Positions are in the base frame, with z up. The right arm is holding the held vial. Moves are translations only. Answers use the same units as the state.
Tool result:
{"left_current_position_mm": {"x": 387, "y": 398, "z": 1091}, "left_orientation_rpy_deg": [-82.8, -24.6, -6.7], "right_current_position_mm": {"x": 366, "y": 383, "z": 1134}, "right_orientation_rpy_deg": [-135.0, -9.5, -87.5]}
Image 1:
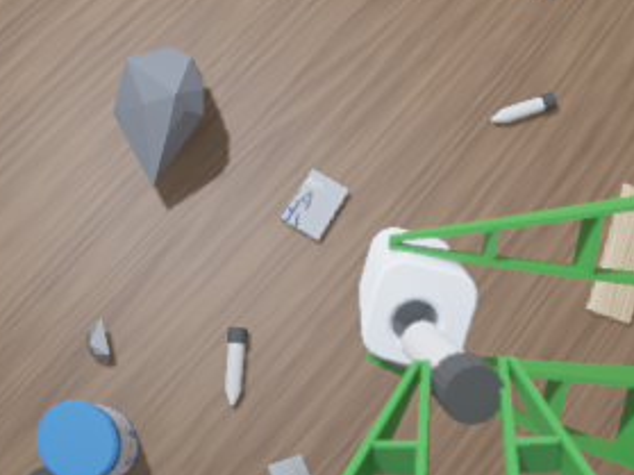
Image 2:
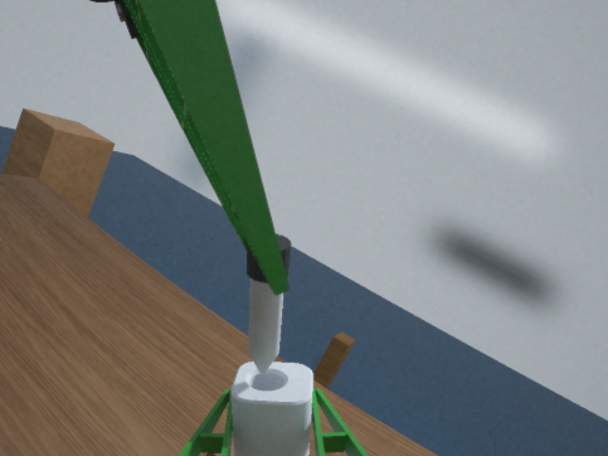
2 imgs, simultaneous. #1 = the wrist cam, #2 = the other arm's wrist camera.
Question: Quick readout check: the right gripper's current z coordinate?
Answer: 1134
